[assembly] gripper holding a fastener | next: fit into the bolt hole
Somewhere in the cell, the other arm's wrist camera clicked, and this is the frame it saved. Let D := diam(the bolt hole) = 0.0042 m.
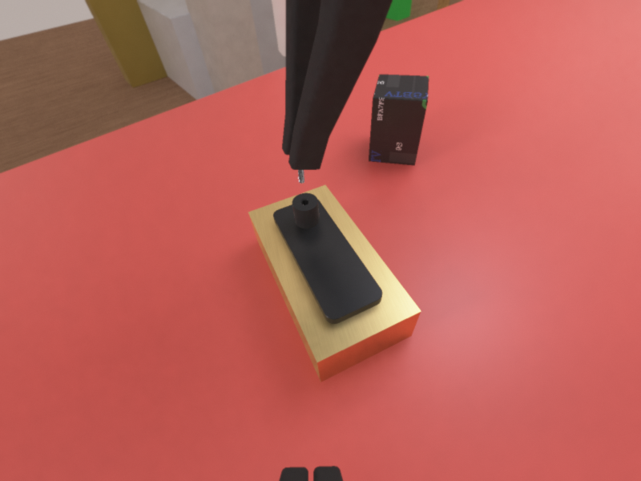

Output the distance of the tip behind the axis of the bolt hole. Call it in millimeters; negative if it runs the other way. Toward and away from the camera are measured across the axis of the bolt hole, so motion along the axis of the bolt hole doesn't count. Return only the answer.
0
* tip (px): (301, 181)
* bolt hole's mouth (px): (305, 201)
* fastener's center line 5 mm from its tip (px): (301, 173)
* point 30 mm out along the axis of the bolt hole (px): (298, 155)
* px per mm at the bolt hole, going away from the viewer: 1.2
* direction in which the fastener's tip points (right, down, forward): [0.02, 0.65, 0.76]
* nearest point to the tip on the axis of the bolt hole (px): (302, 181)
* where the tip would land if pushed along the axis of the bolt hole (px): (304, 201)
